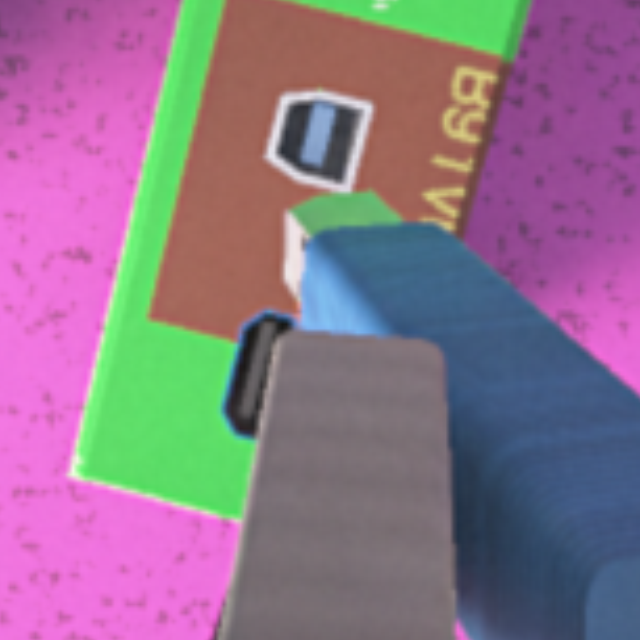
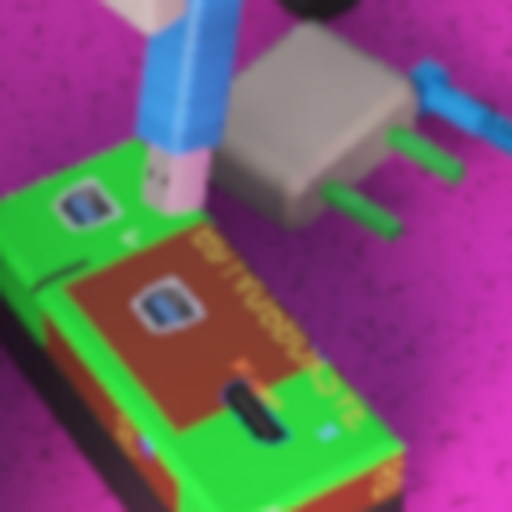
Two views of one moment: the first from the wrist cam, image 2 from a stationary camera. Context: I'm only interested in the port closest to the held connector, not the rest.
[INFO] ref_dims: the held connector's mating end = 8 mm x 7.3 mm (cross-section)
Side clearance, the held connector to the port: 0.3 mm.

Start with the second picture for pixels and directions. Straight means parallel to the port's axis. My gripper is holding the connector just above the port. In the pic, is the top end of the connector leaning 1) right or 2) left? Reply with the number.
1
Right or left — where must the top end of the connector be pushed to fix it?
It must be pushed to the left.
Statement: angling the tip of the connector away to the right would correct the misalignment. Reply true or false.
true
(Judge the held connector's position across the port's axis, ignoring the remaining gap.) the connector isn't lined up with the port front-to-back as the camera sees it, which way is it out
back, away from the camera
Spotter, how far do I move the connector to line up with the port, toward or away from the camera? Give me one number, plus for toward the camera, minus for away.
+2.8 mm
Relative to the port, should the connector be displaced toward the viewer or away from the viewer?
Toward the viewer
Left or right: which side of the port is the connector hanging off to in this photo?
right
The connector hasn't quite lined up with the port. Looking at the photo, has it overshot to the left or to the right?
It has overshot to the right.
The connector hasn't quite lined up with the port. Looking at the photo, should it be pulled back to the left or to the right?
It should be pulled back to the left.
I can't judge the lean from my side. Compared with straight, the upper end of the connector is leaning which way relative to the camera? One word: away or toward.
away
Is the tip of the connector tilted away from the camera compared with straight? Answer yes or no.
no
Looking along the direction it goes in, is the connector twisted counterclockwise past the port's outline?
Yes.
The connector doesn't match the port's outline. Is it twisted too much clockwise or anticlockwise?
anticlockwise
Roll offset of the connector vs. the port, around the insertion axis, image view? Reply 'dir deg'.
ccw 10
